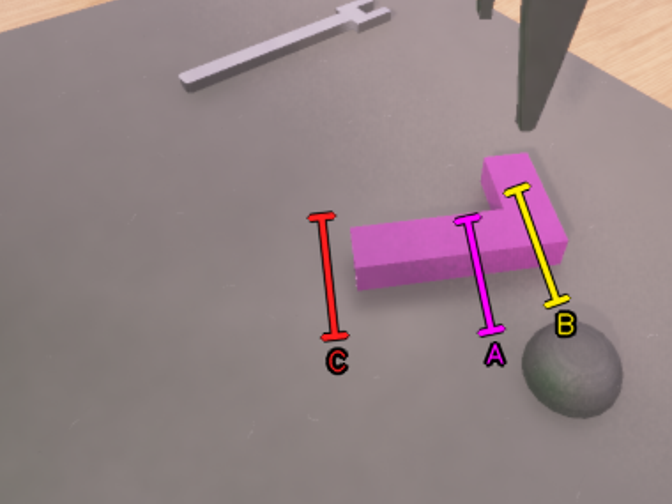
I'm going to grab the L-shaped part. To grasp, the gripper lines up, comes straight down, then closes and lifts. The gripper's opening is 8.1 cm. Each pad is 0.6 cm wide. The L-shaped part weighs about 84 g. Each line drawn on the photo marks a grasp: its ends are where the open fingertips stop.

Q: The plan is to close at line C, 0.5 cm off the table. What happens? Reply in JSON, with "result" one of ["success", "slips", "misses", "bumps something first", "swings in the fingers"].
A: {"result": "misses"}
